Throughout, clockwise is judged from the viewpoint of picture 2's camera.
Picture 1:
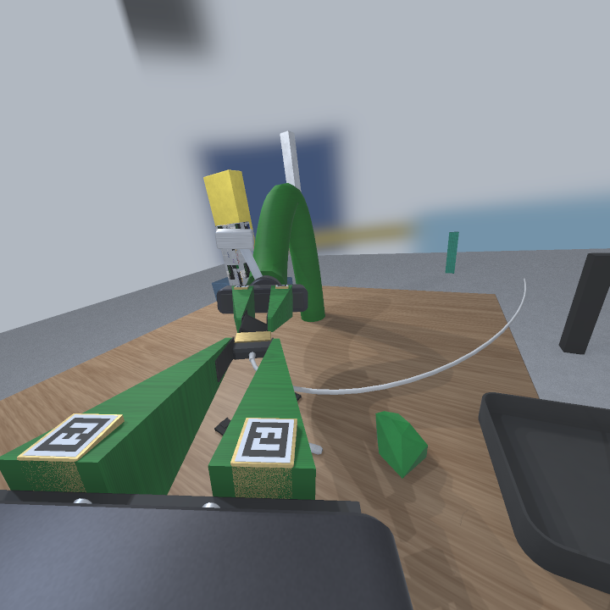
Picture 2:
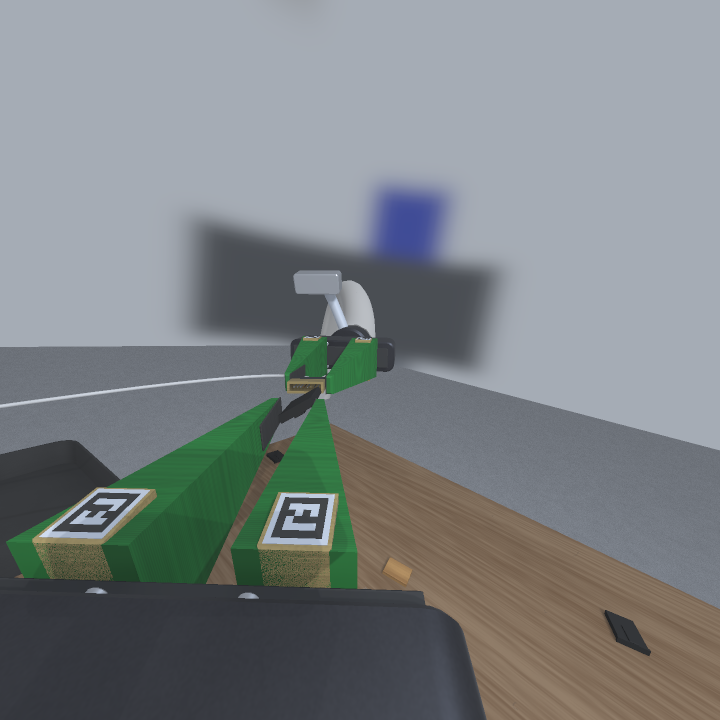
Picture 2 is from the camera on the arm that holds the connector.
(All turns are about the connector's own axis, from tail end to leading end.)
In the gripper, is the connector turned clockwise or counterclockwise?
counterclockwise
